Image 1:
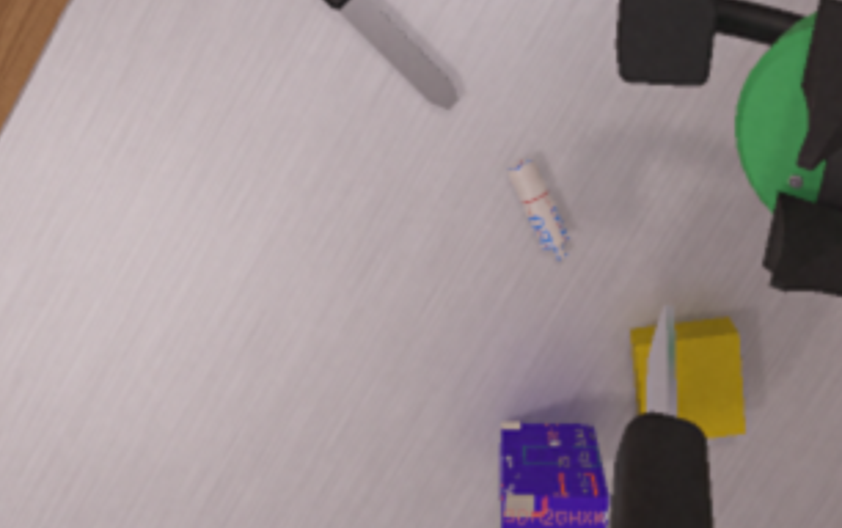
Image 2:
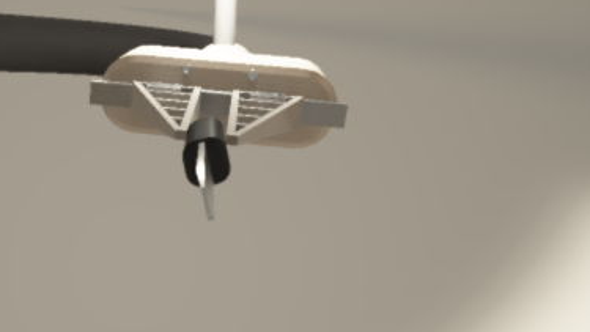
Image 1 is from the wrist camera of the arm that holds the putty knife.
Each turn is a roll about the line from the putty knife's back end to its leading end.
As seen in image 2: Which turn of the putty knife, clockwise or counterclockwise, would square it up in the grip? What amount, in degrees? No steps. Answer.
Clockwise, 18 degrees
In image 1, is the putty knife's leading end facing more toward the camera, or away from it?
Away
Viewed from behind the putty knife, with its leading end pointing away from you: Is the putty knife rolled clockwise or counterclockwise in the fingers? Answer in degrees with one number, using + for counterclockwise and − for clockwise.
-18
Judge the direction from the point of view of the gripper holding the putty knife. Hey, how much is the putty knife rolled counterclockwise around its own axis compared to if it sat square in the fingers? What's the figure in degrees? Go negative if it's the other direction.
-18
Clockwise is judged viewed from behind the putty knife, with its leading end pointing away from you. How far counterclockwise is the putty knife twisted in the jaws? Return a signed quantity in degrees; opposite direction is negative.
-18
